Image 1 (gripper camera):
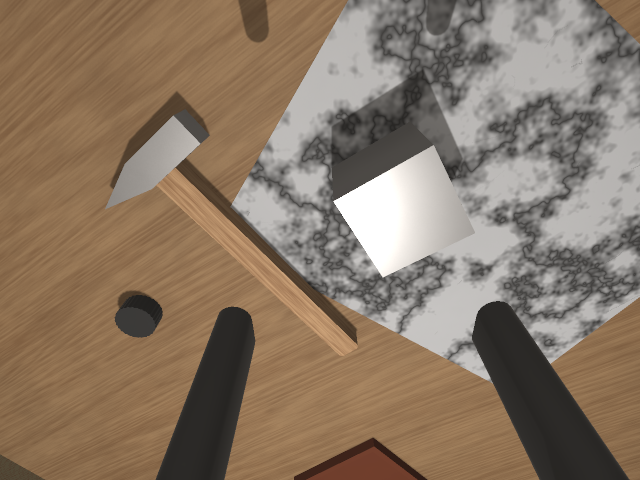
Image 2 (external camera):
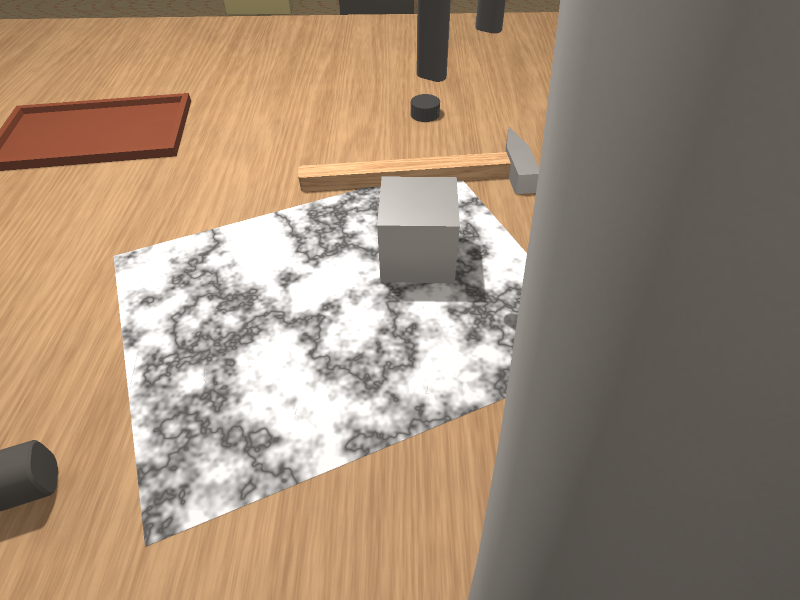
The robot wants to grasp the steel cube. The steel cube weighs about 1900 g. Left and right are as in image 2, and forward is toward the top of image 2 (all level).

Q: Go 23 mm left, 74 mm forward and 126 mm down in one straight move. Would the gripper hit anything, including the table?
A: No.
